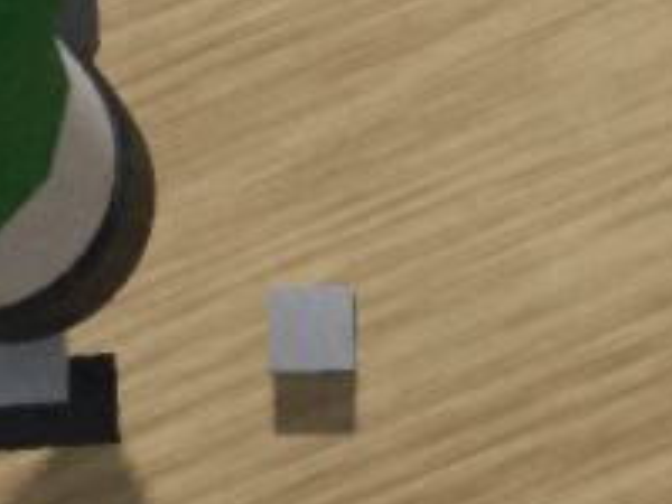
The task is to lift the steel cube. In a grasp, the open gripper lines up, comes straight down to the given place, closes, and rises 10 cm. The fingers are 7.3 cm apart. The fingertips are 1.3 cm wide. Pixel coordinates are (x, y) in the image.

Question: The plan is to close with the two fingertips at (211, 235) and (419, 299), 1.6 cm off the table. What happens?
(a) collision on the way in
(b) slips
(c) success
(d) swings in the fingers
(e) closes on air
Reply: b
